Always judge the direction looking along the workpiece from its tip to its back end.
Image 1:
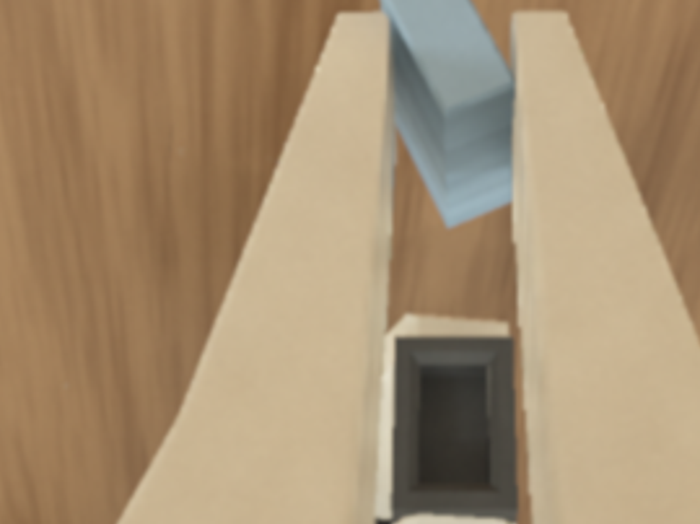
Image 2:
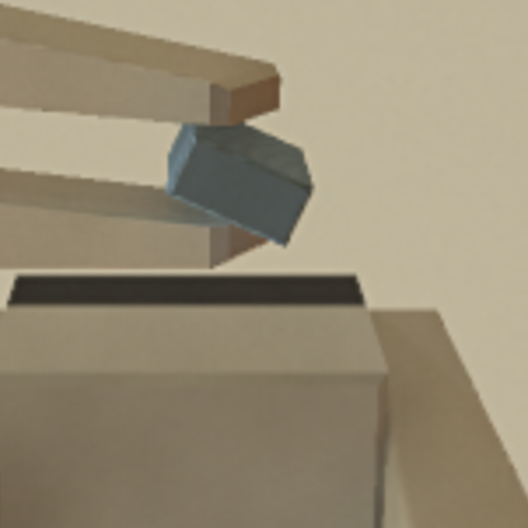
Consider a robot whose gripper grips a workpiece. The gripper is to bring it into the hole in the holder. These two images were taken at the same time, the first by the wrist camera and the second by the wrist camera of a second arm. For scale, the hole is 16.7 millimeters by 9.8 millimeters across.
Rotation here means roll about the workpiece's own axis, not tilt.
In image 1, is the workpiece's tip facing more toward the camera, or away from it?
away
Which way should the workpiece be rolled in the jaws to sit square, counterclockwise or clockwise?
counterclockwise
